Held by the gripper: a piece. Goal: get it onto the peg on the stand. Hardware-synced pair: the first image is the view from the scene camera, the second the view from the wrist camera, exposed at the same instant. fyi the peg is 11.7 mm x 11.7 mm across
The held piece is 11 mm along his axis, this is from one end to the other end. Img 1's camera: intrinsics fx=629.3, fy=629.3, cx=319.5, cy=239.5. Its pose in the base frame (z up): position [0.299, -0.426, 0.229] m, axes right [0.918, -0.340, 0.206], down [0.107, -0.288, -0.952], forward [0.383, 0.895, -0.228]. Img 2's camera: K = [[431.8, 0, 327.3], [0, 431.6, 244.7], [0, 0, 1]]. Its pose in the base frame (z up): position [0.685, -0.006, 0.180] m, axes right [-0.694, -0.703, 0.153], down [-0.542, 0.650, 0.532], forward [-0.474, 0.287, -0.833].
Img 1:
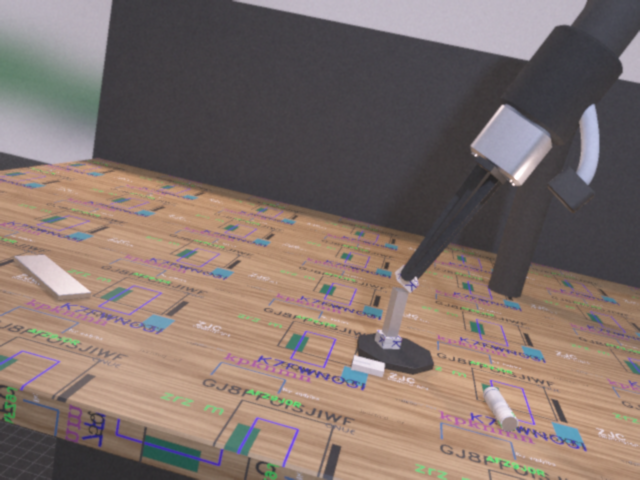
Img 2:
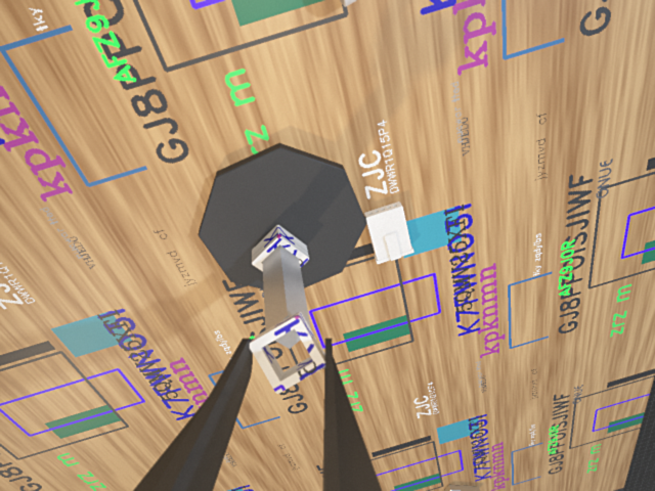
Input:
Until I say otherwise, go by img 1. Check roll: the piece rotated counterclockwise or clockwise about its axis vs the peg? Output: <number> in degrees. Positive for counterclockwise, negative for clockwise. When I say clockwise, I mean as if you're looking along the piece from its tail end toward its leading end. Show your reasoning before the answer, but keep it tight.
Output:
Across its leading end, its midline runs from (395, 276) to (409, 289)
Matched to the peg, that would run from (396, 277) to (408, 287)
So it's rolled about 17° clockwise
So: -17

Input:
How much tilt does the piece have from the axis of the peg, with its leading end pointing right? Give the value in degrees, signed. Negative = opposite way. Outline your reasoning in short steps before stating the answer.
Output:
Leading end at (402, 282)
10 mm back along its center line: (410, 275)
If it were straight, that would be at (405, 272)
The difference has a component of 6.0 px right
At about 1.07 px/mm, that's 6.0 / 1.07 = 5.6 mm
Its tail end leans asin(5.6 / 10) = 34° that way, so its leading end points left
So: -34

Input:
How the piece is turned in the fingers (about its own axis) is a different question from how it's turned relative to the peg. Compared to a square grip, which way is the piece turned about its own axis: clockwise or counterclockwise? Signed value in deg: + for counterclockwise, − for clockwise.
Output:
30

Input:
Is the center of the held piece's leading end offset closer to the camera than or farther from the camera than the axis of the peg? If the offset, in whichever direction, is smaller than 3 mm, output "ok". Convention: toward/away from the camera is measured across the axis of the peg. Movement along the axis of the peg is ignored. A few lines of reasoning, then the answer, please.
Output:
Img 1: leading end at (402, 282), peg at (400, 289)
Img 2: leading end at (290, 347), peg at (288, 332)
Let g be the gap along the axis, d the offset away from img 1's camera, and s the offset to the right in img 1
s ≈ 0.0 mm
In img 1 it looks 7.0 mm out along the axis: 0.96 g + 0.27 d = 7.0
In img 2 it looks 0.0 mm across the axis (right is positive): -0.98 d - 0.2 s = 0.0
Solving: g = 7.3 mm, d = 0.0 mm
So: ok
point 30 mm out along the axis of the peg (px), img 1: (408, 259)
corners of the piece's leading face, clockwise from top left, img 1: (394, 272), (408, 284), (410, 293), (396, 280)
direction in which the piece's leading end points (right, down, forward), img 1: [-0.71, 0.66, 0.27]
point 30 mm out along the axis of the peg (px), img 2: (296, 401)
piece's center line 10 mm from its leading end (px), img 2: (287, 354)
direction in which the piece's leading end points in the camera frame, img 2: [0.00, 0.00, 1.00]
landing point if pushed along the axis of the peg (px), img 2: (288, 332)
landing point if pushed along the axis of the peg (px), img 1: (400, 289)

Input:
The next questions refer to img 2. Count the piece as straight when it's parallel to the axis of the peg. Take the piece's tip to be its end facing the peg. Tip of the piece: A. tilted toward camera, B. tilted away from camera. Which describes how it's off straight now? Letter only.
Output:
B

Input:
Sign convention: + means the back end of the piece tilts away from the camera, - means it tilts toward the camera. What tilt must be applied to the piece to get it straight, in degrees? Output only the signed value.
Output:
+33

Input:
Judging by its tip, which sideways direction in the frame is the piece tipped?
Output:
Right
